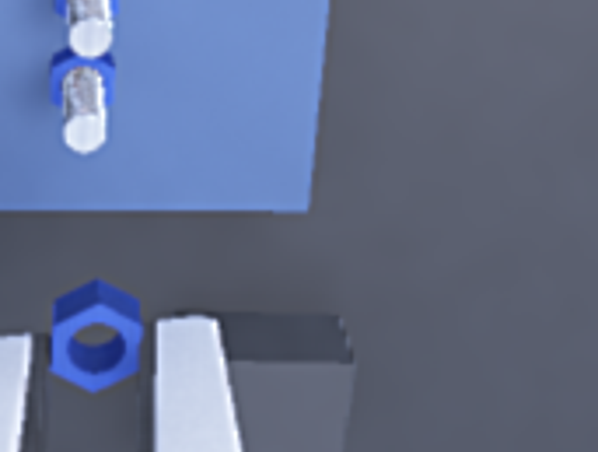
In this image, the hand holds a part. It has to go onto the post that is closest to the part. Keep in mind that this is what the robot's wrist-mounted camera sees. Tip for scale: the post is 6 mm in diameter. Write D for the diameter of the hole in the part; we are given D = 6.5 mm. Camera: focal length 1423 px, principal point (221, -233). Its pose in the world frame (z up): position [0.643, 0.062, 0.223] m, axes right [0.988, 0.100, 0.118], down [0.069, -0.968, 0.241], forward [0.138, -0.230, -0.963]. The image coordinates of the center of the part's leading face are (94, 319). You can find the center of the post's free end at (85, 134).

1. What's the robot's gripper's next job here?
It's lined up and straight, so slide it straight on.
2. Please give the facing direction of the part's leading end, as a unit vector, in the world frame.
[0.00, 0.00, -1.00]
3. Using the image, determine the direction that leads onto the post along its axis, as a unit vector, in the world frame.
[0.00, 0.00, -1.00]
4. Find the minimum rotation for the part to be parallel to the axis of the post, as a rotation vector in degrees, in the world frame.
[0, 0, 0]
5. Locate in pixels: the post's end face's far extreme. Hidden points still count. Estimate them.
(86, 152)
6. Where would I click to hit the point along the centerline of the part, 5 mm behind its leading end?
(96, 347)
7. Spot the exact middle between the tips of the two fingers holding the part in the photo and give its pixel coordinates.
(96, 340)
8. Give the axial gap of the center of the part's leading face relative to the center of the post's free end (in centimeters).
4.32 cm
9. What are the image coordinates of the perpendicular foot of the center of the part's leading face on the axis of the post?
(94, 321)
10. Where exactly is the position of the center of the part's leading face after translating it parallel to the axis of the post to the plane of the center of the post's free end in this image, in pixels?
(85, 133)
